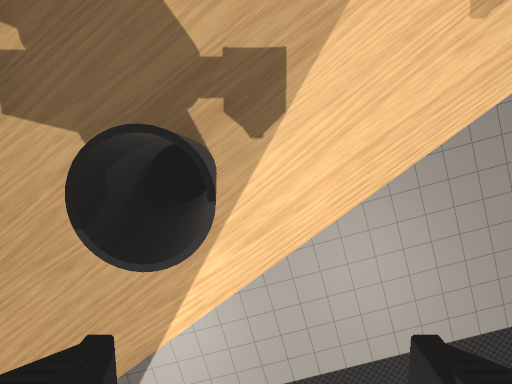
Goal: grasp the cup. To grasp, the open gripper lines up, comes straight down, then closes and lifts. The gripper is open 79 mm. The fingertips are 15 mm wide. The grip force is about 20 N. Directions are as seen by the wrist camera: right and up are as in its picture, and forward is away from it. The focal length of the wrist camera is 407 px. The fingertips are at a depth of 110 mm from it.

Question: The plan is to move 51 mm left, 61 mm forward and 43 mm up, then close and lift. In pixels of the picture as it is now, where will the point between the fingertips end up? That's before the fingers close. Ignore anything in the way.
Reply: (138, 201)

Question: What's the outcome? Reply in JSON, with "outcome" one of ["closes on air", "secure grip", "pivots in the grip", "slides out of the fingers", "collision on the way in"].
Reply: {"outcome": "secure grip"}

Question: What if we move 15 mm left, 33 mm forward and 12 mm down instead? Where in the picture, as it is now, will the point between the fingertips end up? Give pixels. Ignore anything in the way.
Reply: (218, 358)

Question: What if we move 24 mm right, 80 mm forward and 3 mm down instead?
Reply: (310, 298)

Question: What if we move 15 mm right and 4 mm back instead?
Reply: (318, 370)

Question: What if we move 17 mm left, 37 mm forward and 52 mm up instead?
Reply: (213, 178)

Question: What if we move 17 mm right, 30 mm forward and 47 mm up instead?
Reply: (310, 191)
